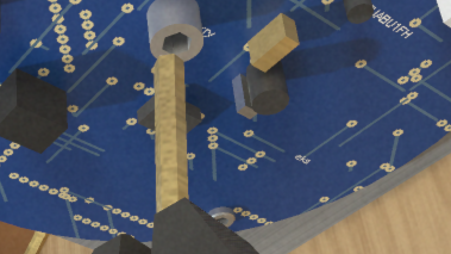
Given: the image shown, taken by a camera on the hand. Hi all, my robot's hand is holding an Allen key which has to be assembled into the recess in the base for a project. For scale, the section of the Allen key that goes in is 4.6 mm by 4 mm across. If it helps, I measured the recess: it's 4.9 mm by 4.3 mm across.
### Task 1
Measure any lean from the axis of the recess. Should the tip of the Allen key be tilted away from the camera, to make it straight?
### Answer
Yes

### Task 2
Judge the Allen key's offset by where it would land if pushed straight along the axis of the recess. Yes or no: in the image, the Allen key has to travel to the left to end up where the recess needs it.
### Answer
No

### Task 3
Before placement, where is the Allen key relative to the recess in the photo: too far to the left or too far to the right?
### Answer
It's too far to the left.

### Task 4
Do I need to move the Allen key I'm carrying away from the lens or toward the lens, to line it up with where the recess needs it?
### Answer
I need to move it away from the lens.

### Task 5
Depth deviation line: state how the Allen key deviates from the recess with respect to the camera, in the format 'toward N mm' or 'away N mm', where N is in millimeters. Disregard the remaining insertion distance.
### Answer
toward 2 mm

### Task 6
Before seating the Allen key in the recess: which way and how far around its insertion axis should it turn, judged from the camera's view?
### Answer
counterclockwise 8.3°

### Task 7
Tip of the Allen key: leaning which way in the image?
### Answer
Right

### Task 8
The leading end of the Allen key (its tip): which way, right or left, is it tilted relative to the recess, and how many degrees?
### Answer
Right, 4.1°

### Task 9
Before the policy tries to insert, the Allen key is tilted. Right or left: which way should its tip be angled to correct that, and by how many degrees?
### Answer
Left, 4.1 degrees
